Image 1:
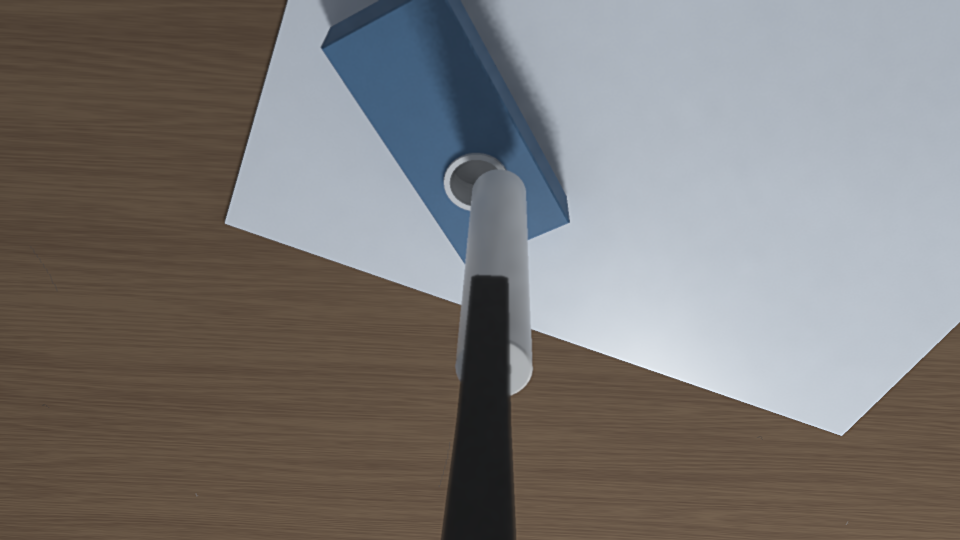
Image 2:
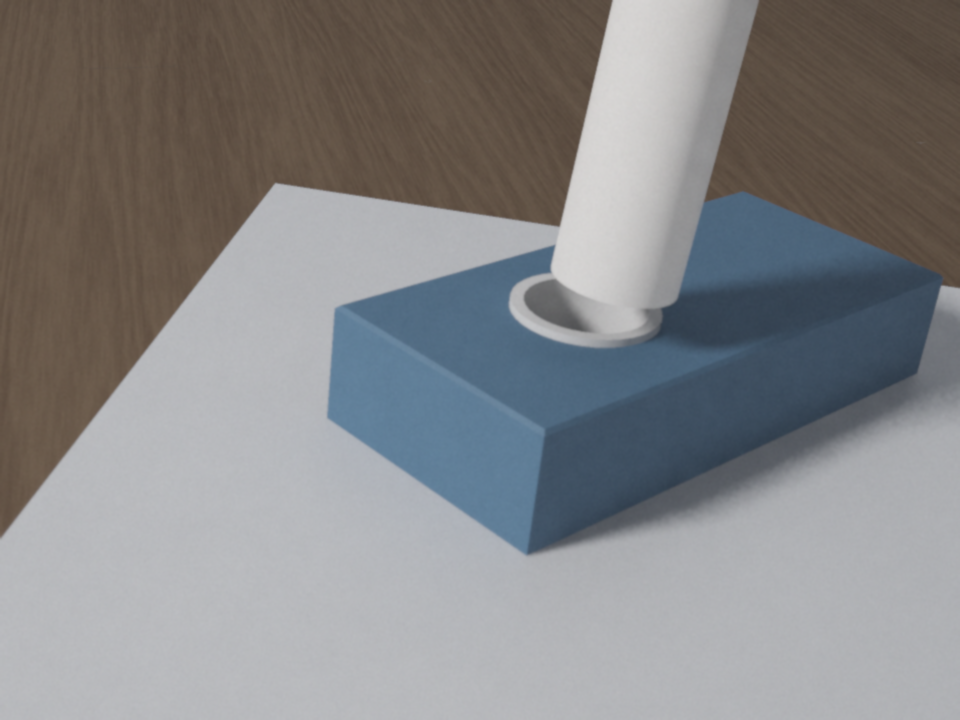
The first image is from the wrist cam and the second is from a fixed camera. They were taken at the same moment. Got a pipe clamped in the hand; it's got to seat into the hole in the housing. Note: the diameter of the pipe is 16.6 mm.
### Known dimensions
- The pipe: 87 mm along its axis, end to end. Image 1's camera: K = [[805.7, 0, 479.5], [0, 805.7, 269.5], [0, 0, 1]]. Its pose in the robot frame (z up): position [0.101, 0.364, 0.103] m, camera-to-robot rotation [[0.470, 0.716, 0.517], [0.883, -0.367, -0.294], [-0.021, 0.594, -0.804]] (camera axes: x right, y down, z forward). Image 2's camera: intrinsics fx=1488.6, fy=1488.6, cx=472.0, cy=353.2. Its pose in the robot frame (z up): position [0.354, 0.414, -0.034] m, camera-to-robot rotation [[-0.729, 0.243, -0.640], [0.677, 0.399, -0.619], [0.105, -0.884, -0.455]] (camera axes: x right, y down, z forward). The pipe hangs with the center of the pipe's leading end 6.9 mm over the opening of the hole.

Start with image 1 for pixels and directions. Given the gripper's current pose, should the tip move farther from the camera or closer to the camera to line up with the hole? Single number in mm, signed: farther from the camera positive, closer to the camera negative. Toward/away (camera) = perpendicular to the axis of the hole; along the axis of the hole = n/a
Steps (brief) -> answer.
Image 1: tip at (499, 194), hole at (476, 183)
Image 2: tip at (614, 280), hole at (586, 304)
Let g be the gap along the axis, d the offset away from image 1's camera, and s the offset to the right in image 1
s ≈ 7.1 mm
In image 1 it looks 2.9 mm out along the axis: 0.51 g + 0.86 d - 0.02 s = 2.9
In image 2 it looks 3.6 mm out along the axis: 0.91 g - 0.15 d - 0.39 s = 3.6
Solving: g = 6.9 mm, d = -0.6 mm
Final answer: 0.6

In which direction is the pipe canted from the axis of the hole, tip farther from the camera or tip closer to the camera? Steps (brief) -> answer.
Tip at (499, 194)
30 mm back along its center line: (497, 241)
If it were straight, that would be at (498, 250)
The difference has a component of 8.2 px closer to the camera
At about 2.97 px/mm, that's 8.2 / 2.97 = 2.8 mm
Its rear end leans asin(2.8 / 30) = 5° that way, so its tip points farther from the camera
Final answer: Farther

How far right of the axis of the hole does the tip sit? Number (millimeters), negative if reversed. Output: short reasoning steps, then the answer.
Tip at (499, 194), hole at (476, 183)
Gap along the axis ≈ 6.9 mm
Pushed straight in, it lands at (499, 182)
Its miss has a component of 22.4 px right
Scale that way ≈ 3.18 px/mm
Offset = 22.4 / 3.18 = 7.0 mm
Final answer: 7.0
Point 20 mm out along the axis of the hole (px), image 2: (608, 164)
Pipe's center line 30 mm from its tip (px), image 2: (672, 53)
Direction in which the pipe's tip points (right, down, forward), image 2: [-0.19, 0.89, 0.42]
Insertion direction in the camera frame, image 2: [-0.11, 0.88, 0.46]
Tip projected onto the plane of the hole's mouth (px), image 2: (606, 328)

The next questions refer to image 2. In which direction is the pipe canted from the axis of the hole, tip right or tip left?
Left

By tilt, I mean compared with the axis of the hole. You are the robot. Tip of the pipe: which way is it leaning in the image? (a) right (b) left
b

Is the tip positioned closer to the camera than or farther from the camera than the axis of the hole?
Closer

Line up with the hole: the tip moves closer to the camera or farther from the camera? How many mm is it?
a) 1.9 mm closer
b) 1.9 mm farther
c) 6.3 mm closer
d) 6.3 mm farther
d
